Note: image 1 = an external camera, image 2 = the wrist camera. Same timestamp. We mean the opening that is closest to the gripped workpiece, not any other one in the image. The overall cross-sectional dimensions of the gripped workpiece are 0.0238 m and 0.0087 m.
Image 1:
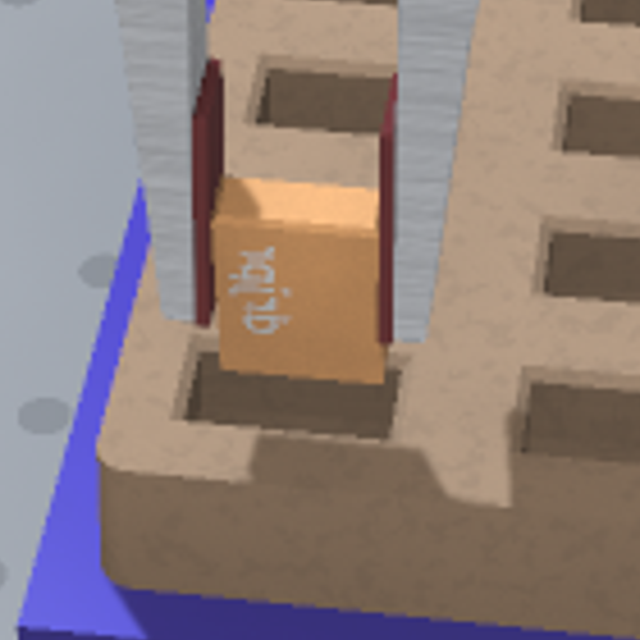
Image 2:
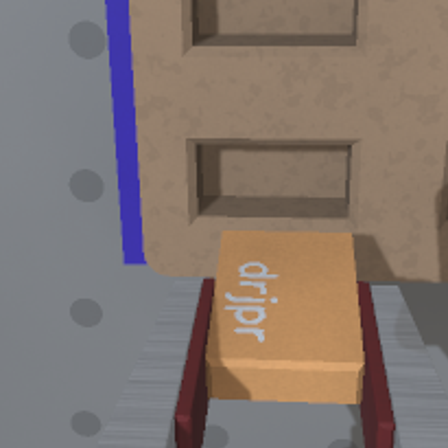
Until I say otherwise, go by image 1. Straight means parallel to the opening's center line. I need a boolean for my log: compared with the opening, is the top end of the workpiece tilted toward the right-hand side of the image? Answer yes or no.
no
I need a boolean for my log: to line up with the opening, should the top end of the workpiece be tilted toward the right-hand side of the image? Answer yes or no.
yes
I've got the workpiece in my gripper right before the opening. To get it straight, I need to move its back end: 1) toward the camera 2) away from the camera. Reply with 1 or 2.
2
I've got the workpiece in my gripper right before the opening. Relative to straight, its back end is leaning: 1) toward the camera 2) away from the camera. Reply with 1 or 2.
1
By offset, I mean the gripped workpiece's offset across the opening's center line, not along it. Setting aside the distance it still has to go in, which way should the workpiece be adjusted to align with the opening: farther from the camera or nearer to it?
Farther
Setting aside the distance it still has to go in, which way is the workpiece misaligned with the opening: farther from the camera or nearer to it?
Nearer
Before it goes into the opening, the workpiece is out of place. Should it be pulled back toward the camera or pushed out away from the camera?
Pushed out
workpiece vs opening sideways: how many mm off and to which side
1.9 mm, right
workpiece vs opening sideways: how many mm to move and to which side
1.9 mm, left
